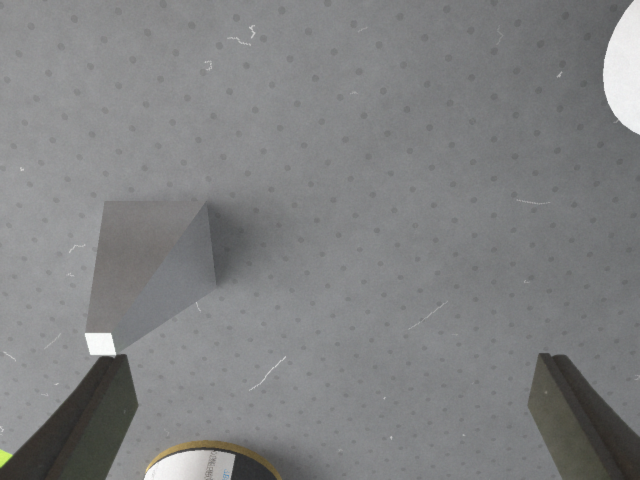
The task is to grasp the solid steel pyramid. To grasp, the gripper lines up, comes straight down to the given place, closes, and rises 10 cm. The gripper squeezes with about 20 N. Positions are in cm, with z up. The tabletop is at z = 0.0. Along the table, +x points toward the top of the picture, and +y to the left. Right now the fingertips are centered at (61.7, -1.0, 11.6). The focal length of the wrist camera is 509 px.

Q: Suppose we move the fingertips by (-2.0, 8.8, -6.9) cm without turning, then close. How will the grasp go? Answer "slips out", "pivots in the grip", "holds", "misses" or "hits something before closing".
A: holds

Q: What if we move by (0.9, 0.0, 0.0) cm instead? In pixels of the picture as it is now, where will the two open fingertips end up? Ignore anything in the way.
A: (126, 347) and (539, 346)
